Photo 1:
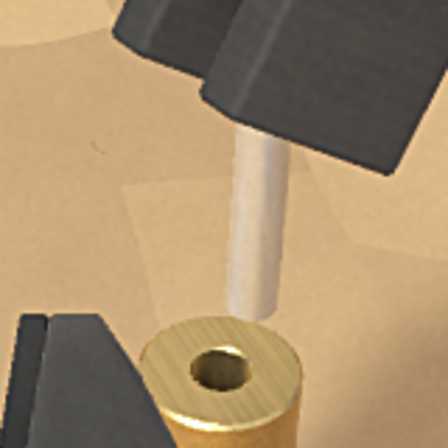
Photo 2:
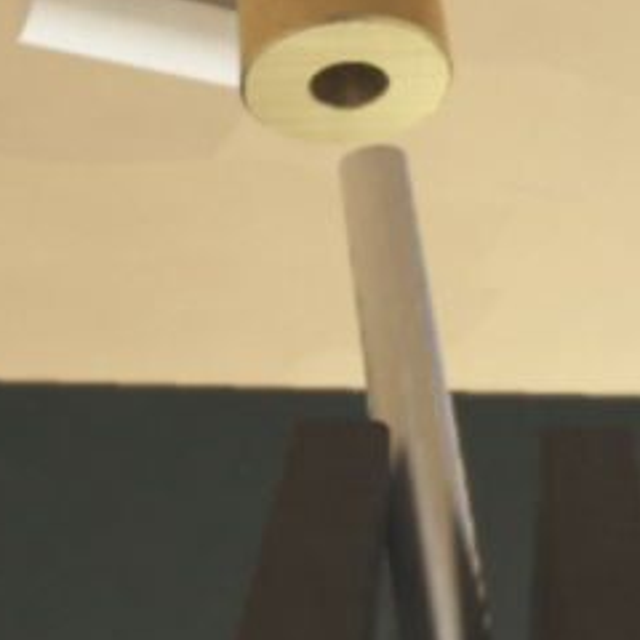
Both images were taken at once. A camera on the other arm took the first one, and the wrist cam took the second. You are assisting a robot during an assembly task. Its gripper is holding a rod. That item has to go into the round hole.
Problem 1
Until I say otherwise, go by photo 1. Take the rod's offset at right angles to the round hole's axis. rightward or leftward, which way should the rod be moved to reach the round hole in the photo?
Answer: leftward

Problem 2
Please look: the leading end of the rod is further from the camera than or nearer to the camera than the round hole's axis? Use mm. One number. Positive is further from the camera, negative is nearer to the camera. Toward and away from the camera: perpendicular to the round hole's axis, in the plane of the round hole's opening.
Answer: 0.3

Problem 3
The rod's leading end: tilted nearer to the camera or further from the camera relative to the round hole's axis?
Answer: further

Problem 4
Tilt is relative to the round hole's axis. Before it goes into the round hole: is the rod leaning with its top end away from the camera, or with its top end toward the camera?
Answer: toward

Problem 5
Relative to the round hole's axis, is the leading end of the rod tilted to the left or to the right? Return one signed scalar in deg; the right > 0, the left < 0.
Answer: 0
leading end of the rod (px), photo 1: x=251, y=302
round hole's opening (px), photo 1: x=220, y=368
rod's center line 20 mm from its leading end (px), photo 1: x=263, y=150
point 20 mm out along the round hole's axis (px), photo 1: x=231, y=219
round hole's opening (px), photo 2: x=348, y=86
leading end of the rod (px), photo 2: x=373, y=163
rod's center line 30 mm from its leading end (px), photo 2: x=436, y=582
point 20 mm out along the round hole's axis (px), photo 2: x=369, y=310
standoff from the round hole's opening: 9.2 mm
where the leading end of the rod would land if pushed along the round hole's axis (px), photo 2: x=363, y=67
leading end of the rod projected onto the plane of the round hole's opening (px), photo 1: x=246, y=369

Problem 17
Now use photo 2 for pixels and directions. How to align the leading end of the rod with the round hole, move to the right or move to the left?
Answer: left

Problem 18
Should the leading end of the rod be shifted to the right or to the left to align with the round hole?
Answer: left
